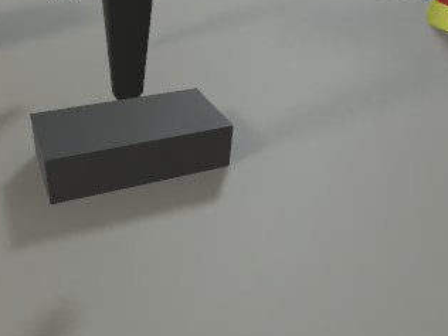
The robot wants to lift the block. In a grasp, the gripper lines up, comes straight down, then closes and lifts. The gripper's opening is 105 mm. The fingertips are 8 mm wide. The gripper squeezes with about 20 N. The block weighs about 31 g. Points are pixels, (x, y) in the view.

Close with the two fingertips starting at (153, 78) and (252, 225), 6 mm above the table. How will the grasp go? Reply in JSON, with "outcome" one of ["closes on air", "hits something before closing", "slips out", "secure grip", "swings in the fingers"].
{"outcome": "secure grip"}
